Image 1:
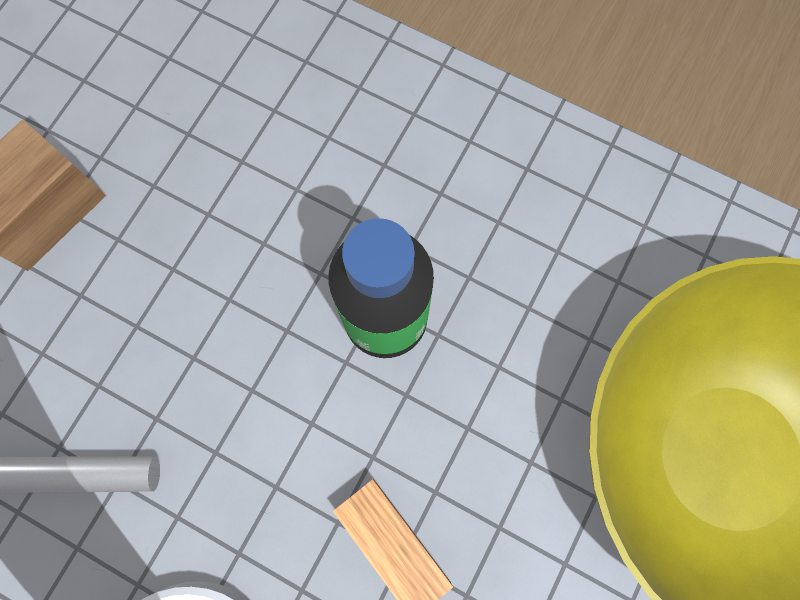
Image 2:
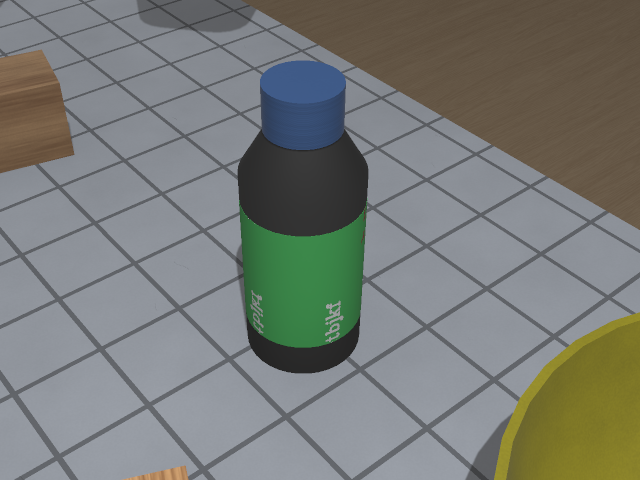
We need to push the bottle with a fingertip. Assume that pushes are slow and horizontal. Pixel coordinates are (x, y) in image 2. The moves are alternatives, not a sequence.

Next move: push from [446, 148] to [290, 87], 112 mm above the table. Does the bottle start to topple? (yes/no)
yes

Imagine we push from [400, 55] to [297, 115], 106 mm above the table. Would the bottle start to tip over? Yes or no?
Yes
